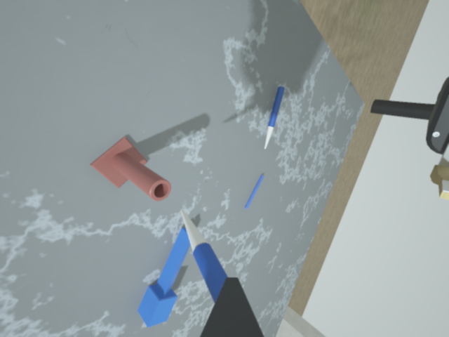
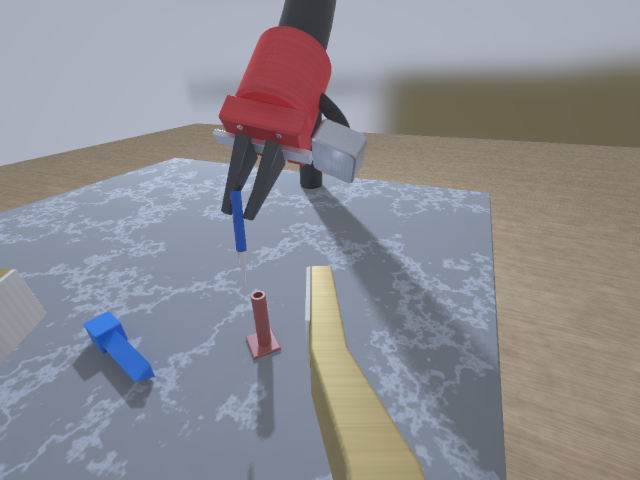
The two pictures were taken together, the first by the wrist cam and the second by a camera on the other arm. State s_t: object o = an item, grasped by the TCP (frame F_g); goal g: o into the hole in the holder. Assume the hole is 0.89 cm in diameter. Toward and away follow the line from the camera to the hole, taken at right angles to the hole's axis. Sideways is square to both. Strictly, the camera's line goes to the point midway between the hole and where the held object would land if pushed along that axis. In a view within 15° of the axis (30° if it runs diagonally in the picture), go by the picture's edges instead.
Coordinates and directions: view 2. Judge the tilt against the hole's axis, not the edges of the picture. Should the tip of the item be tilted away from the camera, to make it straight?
Yes

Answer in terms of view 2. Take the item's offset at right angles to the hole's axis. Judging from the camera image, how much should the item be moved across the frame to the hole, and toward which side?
9.5 mm toward the right

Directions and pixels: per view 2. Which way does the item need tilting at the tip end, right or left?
Right

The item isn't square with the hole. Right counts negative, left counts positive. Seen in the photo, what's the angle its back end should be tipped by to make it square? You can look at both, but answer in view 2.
3°

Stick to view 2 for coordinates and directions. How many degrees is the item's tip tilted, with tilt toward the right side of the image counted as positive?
-3°
